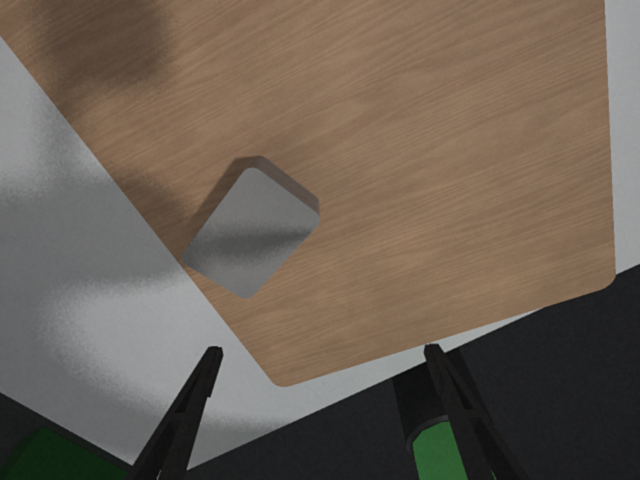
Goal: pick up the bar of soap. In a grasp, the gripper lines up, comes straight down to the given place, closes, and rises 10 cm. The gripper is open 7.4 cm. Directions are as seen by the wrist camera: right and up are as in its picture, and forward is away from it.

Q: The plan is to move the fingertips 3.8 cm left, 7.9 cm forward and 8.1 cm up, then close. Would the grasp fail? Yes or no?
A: Yes

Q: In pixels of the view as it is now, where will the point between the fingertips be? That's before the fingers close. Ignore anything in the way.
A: (258, 172)

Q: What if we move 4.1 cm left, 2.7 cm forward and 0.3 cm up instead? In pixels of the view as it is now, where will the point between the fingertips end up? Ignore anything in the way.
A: (231, 323)

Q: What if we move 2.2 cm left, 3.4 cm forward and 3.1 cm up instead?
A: (275, 259)

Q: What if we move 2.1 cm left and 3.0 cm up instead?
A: (266, 269)

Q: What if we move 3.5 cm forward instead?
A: (322, 325)
